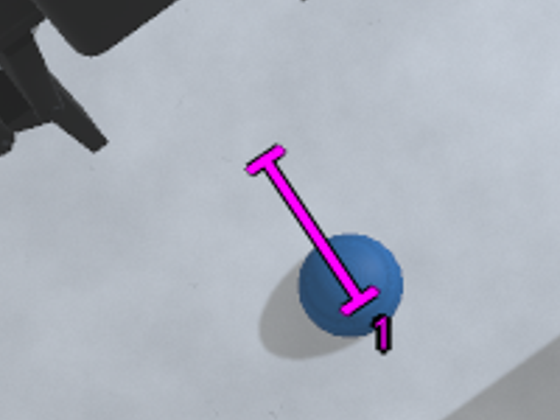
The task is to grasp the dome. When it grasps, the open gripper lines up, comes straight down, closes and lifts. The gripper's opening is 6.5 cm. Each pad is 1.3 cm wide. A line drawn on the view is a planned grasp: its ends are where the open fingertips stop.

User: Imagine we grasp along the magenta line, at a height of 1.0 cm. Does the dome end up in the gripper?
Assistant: No
